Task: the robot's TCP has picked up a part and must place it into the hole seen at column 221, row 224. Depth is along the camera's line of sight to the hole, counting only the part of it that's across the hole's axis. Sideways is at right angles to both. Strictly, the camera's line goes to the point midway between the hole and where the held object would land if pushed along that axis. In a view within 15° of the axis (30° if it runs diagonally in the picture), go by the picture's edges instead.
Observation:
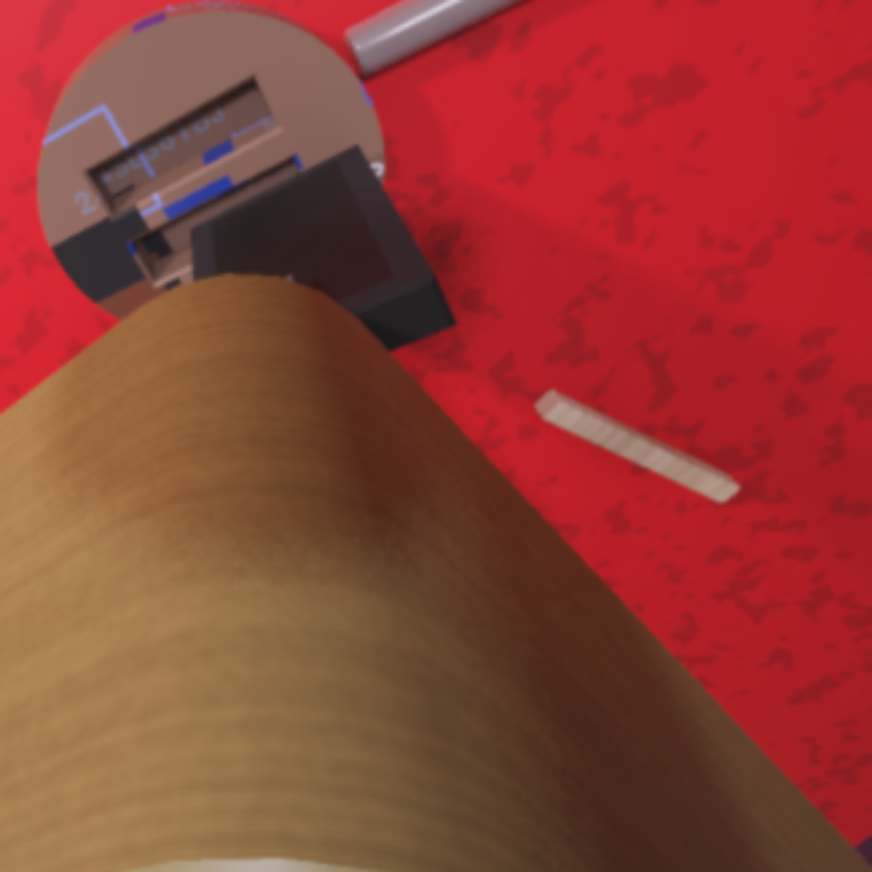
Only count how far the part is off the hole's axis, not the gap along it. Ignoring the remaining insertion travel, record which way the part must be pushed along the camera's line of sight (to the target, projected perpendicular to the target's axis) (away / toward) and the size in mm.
Away, 1.3 mm
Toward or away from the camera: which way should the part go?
Away from the camera
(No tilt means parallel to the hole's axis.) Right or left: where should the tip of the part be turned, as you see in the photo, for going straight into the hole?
left
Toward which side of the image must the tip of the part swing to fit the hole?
Left
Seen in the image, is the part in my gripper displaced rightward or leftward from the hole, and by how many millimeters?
Rightward, 15.5 mm
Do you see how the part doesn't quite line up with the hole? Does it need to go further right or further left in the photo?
It needs to go further left.
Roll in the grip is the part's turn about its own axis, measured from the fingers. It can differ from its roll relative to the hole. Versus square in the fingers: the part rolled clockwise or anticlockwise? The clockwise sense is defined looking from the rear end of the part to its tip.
clockwise
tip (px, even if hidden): x=280, y=205
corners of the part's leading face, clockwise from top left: x=195, y=228, x=354, y=147, x=370, y=181, x=213, y=257
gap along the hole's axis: 4.1 mm
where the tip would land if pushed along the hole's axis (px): x=277, y=199
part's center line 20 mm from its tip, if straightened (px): x=294, y=237
